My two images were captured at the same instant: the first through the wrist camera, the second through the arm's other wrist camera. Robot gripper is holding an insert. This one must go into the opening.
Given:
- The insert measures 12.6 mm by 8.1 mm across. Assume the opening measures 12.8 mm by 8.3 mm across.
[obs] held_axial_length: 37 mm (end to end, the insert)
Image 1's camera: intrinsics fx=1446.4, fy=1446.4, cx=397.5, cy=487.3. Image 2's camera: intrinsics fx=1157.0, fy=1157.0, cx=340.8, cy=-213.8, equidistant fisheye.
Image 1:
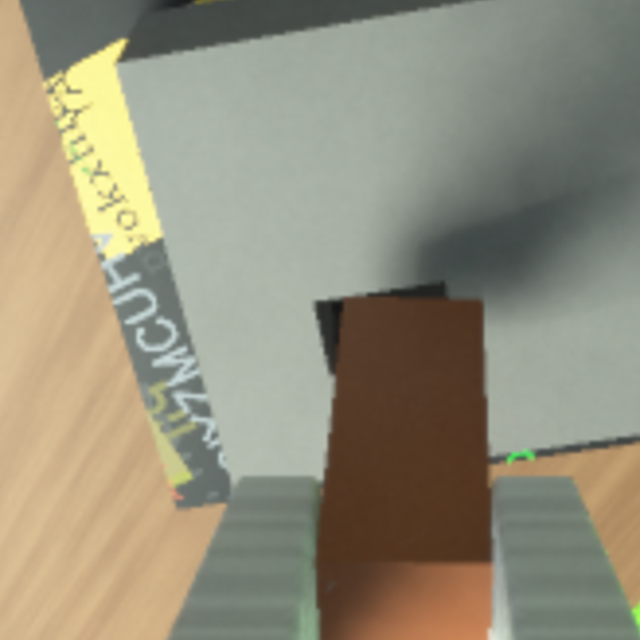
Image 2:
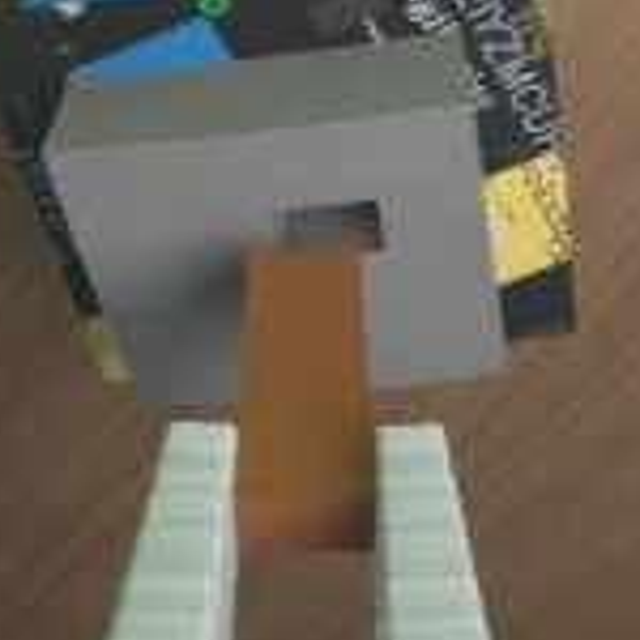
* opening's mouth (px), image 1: (386, 330)
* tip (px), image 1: (413, 336)
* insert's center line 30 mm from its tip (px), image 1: (406, 540)
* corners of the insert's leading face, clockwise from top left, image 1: (344, 297), (482, 298), (480, 373), (346, 372)
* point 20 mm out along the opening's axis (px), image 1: (385, 437)
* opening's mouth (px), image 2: (328, 231)
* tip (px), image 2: (305, 277)
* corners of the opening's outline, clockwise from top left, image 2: (268, 211), (376, 198), (387, 250), (282, 262)
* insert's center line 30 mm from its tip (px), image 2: (305, 469)
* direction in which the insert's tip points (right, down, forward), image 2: [-0.02, -0.26, 0.96]
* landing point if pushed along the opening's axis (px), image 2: (307, 245)
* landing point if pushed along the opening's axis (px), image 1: (412, 308)

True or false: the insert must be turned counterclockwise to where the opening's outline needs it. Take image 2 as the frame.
True

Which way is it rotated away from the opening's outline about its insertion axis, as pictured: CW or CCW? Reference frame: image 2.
CW

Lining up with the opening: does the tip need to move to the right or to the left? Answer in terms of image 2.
right

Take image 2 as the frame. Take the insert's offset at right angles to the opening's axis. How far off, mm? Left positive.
2.5 mm

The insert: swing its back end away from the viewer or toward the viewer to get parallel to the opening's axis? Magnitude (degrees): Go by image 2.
away, 3.8°

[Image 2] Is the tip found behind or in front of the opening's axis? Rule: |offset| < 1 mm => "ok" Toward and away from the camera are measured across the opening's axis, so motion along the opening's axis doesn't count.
behind

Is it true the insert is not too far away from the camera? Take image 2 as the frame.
No
